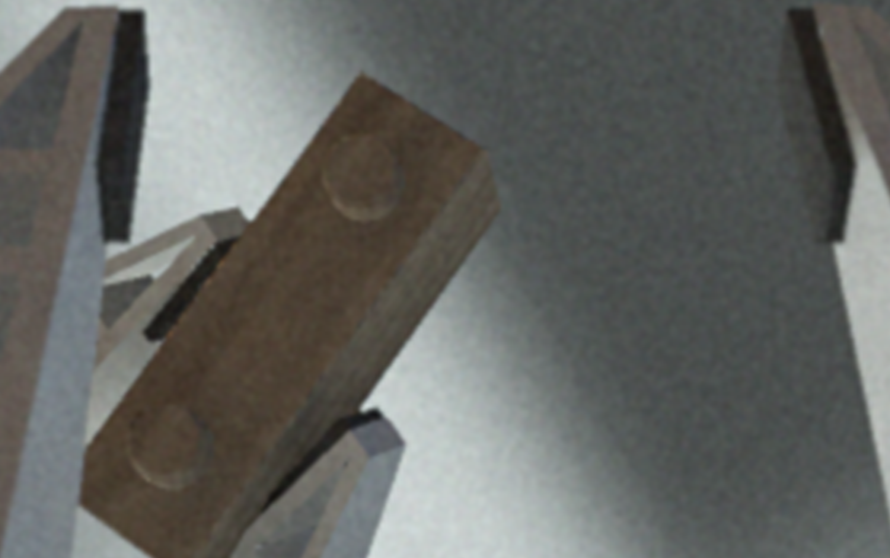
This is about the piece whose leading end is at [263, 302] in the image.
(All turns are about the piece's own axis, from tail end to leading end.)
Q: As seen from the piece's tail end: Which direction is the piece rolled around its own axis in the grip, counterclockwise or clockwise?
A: clockwise
